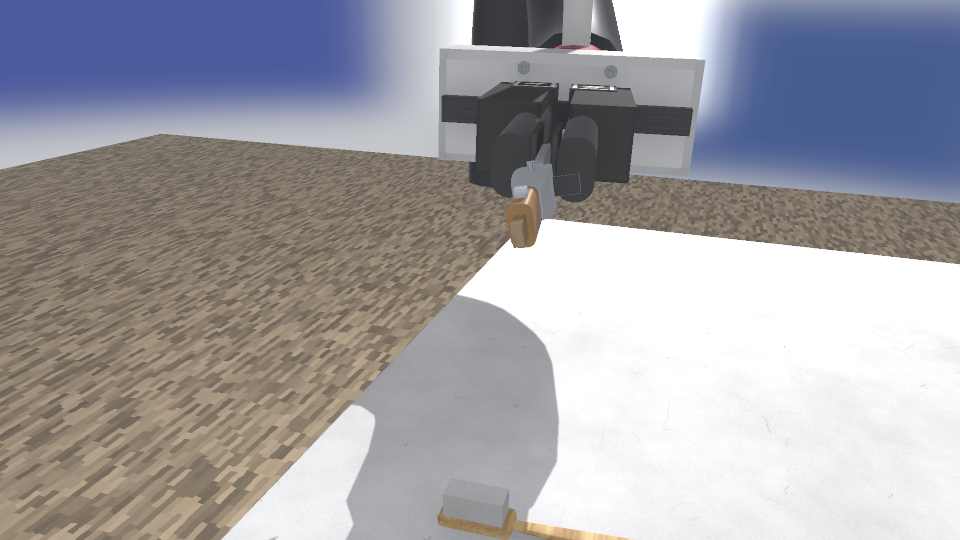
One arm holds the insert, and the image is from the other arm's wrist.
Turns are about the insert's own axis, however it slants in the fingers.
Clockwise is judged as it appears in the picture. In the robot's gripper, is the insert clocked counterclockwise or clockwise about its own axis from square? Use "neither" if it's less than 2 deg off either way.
counterclockwise

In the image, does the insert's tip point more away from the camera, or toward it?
toward
